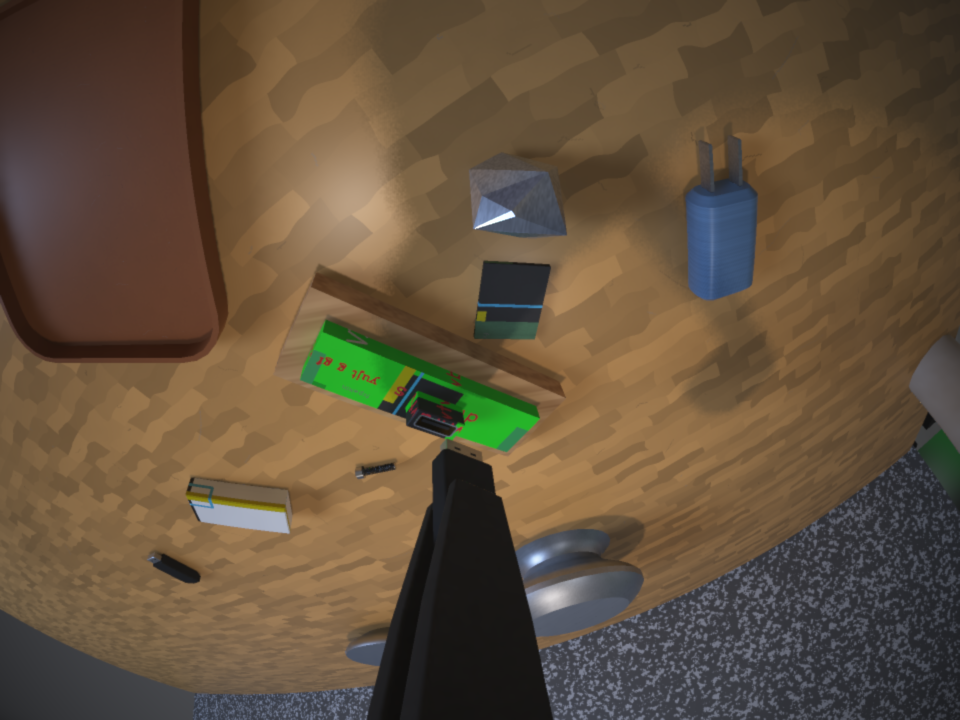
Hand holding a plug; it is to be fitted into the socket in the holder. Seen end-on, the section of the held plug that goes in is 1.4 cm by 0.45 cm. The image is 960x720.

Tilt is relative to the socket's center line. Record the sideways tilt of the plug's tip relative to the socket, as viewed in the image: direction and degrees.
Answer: Right, 3°

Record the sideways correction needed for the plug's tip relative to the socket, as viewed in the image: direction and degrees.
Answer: Left, 3°

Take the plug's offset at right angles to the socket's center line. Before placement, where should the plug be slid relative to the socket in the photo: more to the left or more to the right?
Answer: It should be slid more to the left.

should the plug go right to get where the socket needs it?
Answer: no

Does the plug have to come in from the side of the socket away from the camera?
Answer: No

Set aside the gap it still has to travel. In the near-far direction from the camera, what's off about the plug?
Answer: It's too near the camera.

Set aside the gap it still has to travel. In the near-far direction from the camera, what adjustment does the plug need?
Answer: Move it farther from the camera.
